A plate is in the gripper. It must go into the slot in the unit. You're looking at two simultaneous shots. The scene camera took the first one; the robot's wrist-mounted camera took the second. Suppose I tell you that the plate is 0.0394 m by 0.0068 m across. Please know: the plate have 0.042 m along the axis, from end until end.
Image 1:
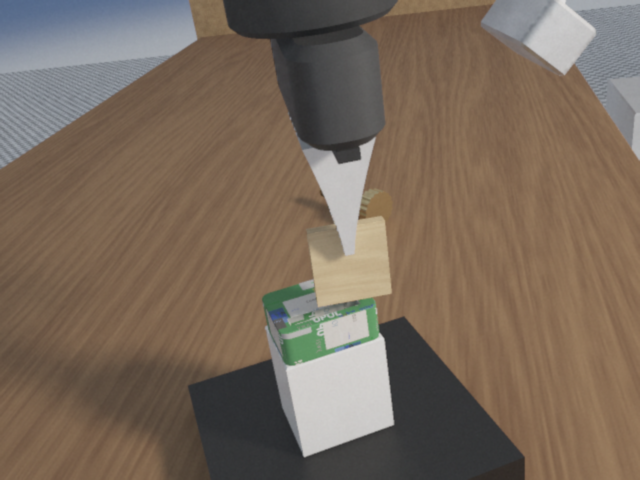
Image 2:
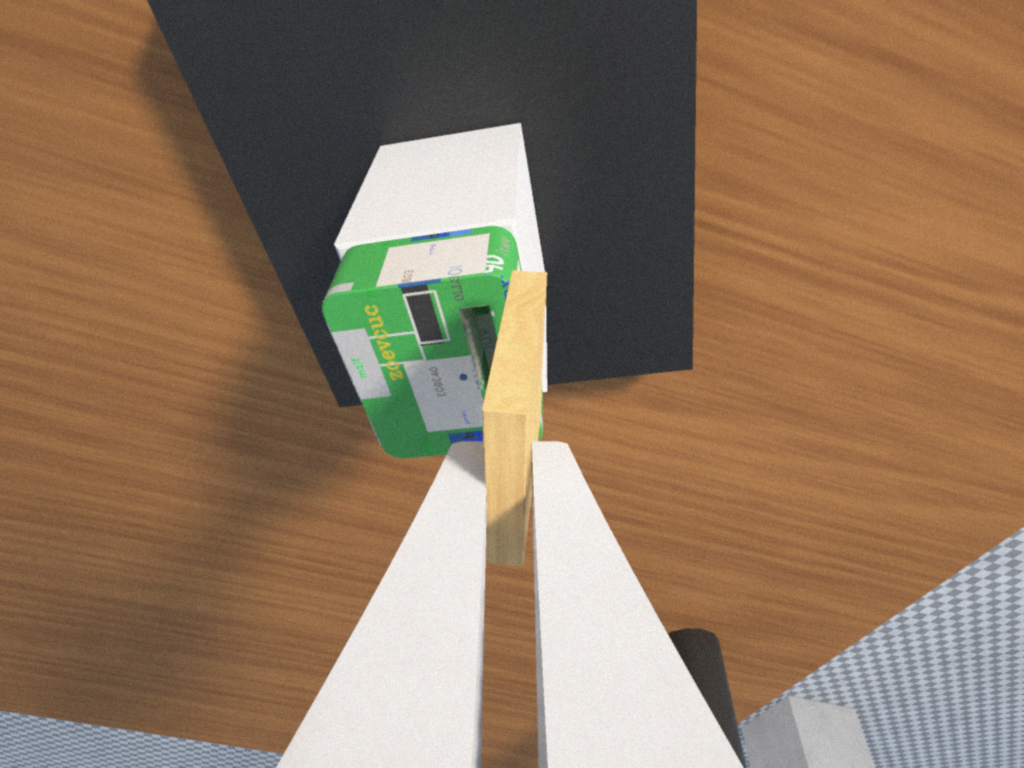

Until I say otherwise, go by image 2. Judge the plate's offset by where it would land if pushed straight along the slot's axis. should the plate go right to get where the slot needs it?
no
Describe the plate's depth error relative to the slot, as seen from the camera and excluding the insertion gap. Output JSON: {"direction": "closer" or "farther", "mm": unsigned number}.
{"direction": "closer", "mm": 16.6}
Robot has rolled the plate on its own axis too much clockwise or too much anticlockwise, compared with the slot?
clockwise
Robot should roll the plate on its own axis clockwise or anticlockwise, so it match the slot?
anticlockwise
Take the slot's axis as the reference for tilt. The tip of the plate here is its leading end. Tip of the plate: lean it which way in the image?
Left
